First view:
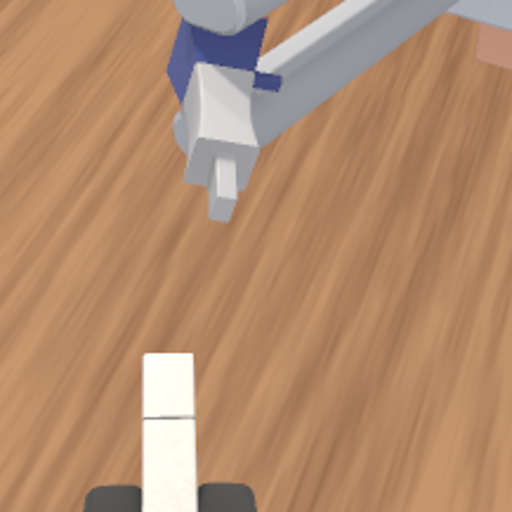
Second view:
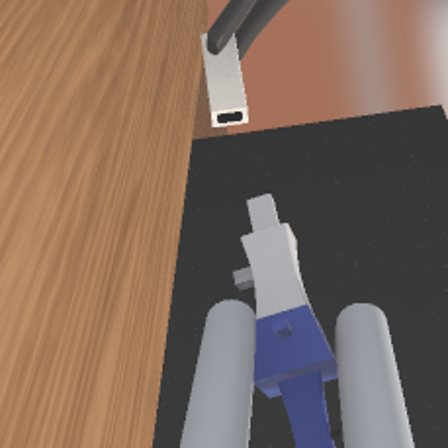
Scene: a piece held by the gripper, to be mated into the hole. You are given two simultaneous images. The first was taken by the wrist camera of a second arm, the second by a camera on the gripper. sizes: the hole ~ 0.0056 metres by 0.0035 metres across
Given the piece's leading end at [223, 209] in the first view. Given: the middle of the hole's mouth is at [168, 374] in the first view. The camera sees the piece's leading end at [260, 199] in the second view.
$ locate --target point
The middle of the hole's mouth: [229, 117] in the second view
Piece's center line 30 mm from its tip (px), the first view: [217, 63]
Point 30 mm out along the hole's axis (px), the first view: [166, 205]
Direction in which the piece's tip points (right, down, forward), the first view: [0.03, 0.74, -0.67]
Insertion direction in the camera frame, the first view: [0.04, 0.71, -0.70]
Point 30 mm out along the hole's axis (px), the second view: [248, 238]
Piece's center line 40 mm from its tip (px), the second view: [308, 416]
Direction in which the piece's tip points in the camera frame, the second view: [-0.22, -0.76, 0.61]
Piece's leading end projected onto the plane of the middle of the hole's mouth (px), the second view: [242, 95]
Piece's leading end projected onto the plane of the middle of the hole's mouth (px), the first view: [230, 357]

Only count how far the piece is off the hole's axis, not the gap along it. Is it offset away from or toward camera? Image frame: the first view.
Toward

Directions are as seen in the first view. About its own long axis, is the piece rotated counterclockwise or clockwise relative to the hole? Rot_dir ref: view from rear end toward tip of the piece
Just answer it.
Counterclockwise

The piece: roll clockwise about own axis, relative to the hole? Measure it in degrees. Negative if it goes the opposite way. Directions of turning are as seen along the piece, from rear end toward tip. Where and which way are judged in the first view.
-13

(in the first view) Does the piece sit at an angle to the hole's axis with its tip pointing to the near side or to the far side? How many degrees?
Far side, 3 deg

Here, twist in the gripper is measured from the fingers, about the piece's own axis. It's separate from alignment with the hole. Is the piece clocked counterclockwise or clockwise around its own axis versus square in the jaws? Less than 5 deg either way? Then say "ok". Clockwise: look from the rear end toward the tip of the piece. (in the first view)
Counterclockwise
